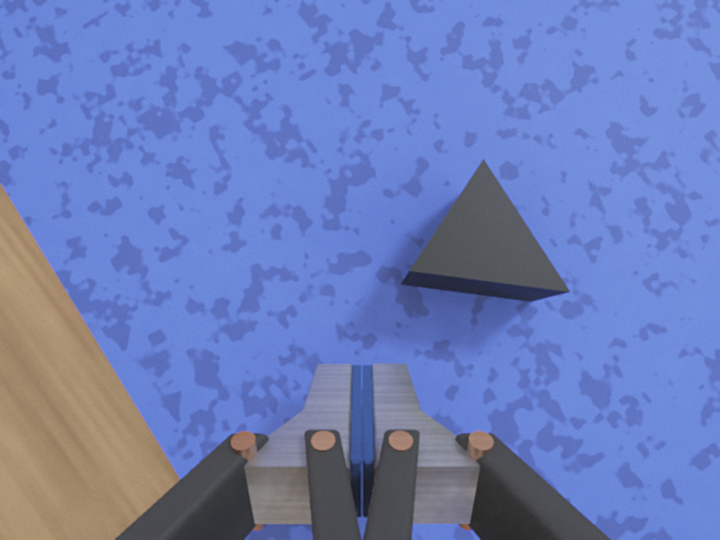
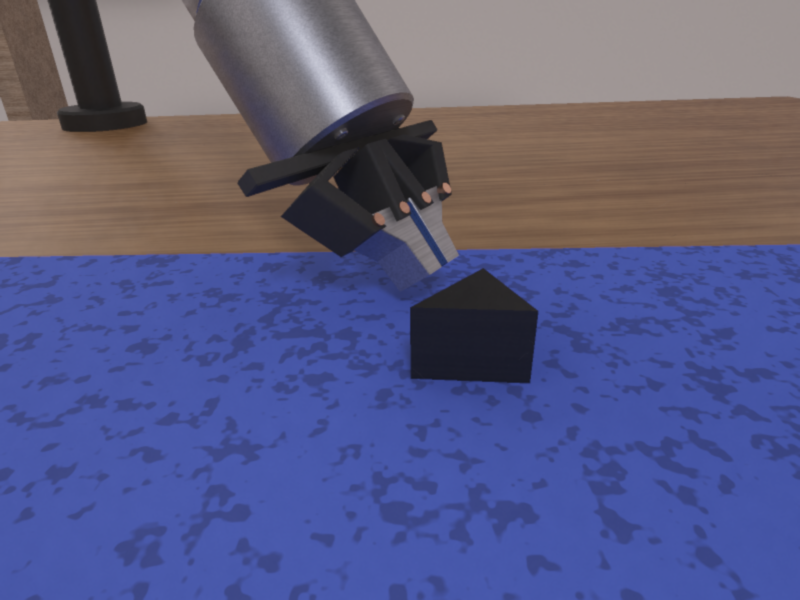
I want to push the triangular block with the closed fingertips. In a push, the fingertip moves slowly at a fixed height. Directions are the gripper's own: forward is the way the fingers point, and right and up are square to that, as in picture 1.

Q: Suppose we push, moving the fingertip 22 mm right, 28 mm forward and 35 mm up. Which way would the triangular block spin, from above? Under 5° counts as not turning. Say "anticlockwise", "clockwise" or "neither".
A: clockwise

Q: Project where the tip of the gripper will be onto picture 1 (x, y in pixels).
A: (447, 212)

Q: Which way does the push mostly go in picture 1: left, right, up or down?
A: up

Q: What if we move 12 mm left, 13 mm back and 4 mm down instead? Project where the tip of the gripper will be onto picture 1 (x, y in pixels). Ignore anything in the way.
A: (308, 445)

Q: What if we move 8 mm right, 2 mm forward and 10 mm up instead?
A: (393, 356)

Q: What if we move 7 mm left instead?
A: (335, 391)
